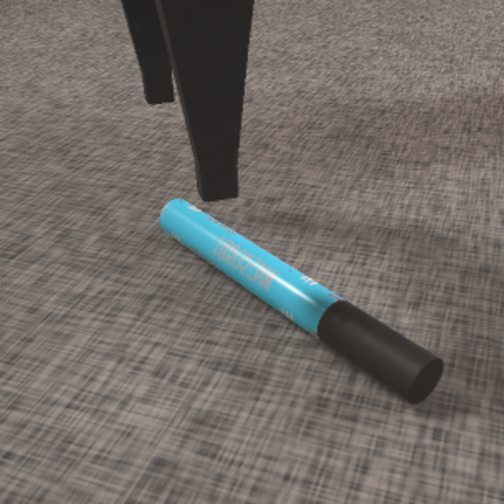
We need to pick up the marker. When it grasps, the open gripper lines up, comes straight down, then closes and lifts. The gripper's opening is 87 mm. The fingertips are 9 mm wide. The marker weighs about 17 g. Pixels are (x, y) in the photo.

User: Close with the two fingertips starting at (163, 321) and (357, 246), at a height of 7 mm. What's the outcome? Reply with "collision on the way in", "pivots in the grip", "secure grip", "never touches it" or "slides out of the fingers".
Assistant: secure grip
